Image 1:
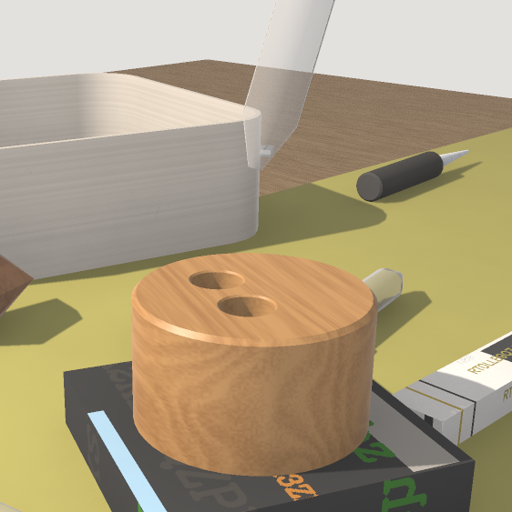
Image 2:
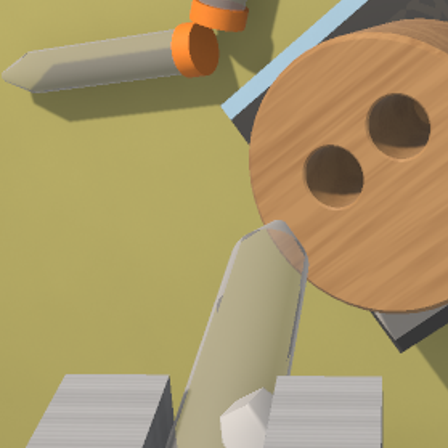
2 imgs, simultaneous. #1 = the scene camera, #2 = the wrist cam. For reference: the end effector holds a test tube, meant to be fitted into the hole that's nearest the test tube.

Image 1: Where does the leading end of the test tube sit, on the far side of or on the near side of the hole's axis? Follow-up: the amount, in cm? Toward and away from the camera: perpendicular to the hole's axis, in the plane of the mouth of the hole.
0.30 cm to the far side
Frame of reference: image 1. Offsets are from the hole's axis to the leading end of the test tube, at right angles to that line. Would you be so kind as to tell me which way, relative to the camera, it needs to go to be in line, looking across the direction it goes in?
Toward the camera
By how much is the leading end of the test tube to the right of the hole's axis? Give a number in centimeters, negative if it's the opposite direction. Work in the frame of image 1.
0.09
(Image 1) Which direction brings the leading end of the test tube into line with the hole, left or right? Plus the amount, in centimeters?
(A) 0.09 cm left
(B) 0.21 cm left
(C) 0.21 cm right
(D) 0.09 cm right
A
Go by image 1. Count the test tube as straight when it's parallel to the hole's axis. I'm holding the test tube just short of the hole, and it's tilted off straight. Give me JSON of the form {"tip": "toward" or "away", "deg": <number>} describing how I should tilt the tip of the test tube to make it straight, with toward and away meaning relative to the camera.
{"tip": "away", "deg": 15}
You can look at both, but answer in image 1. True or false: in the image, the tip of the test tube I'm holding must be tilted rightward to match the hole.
True
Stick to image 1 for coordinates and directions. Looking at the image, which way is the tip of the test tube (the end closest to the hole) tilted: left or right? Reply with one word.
left
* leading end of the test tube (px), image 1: (254, 168)
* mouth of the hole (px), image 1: (247, 305)
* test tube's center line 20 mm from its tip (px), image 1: (280, 81)
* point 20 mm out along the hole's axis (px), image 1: (249, 223)
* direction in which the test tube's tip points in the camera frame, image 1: [-0.28, 0.96, 0.10]
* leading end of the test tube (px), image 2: (278, 227)
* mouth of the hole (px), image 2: (333, 177)
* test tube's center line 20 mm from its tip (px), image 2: (261, 295)
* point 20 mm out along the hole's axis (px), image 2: (291, 205)
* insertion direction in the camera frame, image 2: [0.35, -0.14, 0.93]
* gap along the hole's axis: 3.18 cm
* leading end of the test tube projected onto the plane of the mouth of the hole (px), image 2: (347, 179)
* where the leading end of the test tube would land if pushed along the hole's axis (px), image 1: (251, 300)
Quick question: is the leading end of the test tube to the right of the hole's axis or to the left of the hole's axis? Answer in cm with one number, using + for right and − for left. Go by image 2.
0.31
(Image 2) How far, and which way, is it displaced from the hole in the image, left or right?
3.1 mm right
